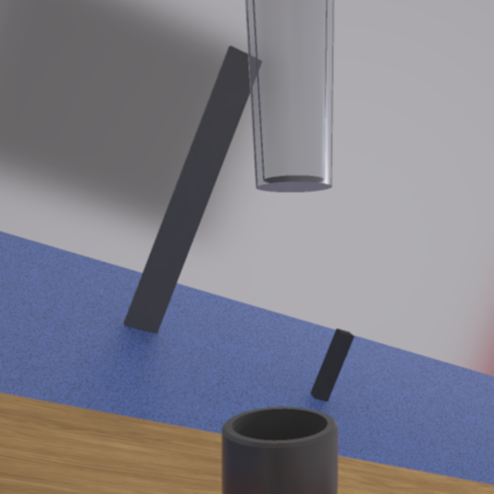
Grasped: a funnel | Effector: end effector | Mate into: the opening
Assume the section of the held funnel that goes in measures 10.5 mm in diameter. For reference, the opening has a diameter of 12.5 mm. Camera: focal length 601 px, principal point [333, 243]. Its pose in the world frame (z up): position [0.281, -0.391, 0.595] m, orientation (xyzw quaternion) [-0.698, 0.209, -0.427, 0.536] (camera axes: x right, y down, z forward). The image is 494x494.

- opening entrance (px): [280, 423]
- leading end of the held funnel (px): [294, 187]
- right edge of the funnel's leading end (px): [332, 186]
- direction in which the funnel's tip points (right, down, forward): [0.03, 1.00, -0.05]
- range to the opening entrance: 8.2 cm
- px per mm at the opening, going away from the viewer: 2.5
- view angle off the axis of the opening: 71°
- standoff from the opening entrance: 30.0 mm
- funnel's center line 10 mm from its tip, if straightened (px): [294, 95]
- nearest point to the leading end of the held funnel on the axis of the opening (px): [279, 192]
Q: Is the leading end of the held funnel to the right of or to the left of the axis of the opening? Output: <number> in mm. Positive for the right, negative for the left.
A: 1.7
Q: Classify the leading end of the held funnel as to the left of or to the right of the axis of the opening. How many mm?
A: 1.7 mm right
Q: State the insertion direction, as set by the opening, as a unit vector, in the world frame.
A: [0.19, -0.32, -0.93]
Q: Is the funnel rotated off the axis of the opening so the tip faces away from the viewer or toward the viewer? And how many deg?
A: 5° toward
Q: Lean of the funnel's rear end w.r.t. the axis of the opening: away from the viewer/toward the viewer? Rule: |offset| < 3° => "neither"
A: away
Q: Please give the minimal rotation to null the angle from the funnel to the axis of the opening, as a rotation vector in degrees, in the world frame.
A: [4, -3, 2]
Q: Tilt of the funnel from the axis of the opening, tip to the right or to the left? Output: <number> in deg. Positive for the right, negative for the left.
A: 1
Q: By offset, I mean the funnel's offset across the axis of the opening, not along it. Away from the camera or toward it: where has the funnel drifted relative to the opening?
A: Toward it
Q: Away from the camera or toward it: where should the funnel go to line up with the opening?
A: Away from it
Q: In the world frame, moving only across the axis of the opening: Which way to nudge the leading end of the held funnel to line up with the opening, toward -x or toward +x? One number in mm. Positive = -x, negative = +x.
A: -8.1
